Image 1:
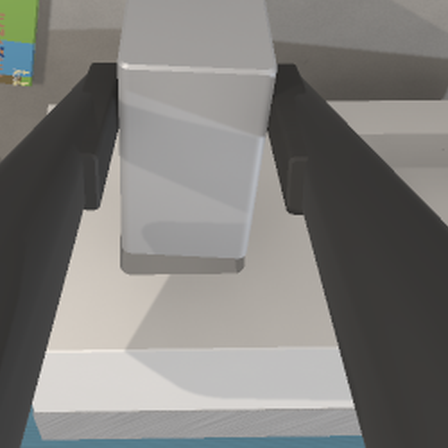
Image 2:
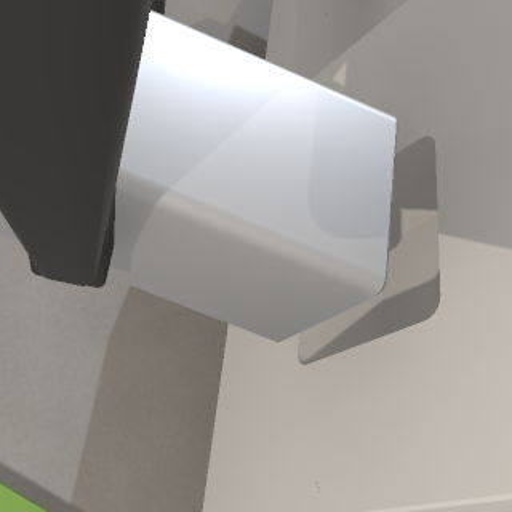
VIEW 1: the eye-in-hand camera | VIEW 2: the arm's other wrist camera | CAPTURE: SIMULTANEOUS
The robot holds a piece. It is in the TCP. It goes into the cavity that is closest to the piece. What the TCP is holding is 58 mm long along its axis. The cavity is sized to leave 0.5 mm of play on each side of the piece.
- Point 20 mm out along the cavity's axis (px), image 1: (182, 172)
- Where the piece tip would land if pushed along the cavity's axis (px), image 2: (363, 246)
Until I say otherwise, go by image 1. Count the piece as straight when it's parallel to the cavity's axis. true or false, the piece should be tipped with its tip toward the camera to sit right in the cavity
false
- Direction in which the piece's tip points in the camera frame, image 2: [0.92, 0.38, 0.12]
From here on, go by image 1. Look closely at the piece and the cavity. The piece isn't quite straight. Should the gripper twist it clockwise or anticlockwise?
anticlockwise
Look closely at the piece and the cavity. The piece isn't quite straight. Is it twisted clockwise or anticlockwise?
clockwise
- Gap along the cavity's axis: 5.2 mm
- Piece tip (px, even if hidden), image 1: (184, 205)
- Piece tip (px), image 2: (336, 233)
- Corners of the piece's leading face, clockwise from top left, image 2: (300, 192), (398, 117), (386, 290), (278, 342)
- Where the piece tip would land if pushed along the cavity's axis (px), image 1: (183, 216)
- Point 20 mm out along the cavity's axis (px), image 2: (256, 201)
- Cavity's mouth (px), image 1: (180, 217)
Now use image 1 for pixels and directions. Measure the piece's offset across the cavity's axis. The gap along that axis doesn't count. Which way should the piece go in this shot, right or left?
It should go left.
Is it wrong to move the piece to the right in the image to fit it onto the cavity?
Yes
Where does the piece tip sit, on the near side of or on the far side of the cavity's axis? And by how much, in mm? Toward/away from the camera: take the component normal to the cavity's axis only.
0.2 mm to the far side
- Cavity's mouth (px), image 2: (363, 252)
